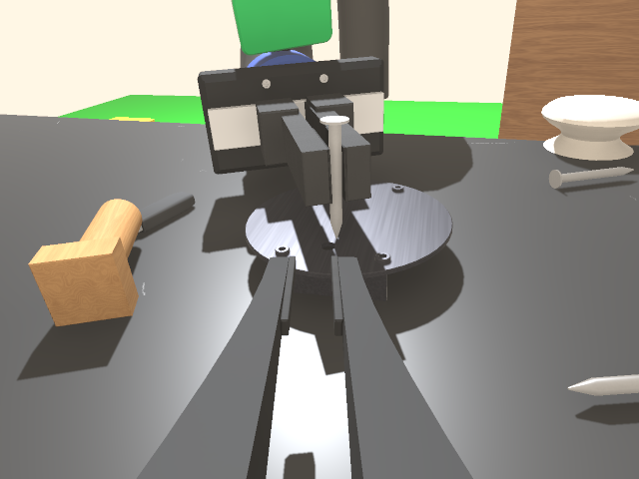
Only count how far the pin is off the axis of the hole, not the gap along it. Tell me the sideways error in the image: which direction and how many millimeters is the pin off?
Right, 4 mm
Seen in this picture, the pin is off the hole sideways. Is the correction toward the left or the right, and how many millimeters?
Toward the left, 4 mm
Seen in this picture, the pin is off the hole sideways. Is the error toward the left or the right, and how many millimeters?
Toward the right, 4 mm
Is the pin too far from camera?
Yes
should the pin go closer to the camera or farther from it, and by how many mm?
closer to the camera, 6 mm
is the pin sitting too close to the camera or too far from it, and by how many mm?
too far from the camera, 6 mm
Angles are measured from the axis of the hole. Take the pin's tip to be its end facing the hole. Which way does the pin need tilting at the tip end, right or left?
Right
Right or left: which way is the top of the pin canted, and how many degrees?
Right, 2 degrees
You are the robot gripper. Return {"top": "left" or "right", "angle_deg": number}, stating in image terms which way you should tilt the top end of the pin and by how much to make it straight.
{"top": "left", "angle_deg": 2}
